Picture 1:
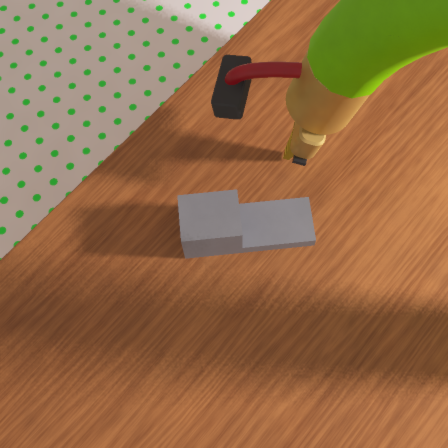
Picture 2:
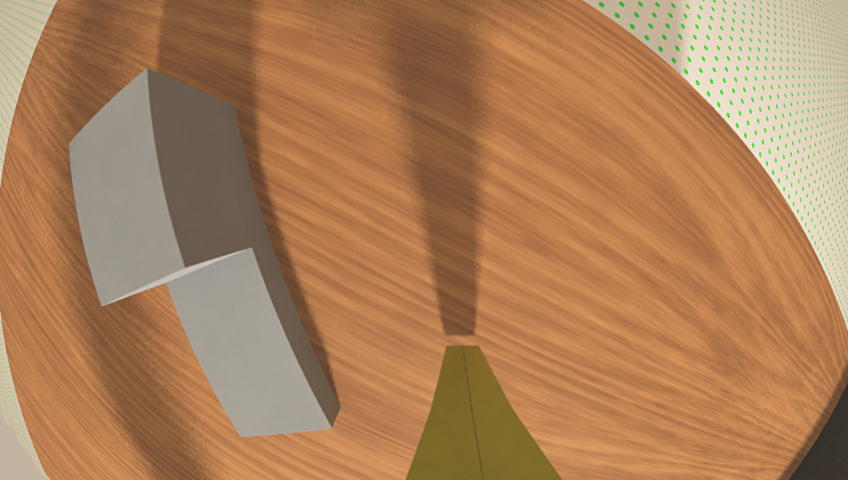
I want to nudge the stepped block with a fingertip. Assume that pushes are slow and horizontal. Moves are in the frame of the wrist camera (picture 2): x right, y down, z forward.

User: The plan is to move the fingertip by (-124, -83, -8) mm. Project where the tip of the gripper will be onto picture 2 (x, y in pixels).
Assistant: (180, 152)

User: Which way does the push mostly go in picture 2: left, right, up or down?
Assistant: left

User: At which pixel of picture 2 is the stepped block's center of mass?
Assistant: (185, 240)

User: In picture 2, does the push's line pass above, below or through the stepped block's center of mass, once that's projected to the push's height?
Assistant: Above it

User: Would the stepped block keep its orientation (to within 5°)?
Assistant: No

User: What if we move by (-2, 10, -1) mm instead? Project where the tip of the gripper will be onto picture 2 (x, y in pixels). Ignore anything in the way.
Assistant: (457, 374)

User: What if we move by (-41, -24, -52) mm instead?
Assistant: (314, 322)
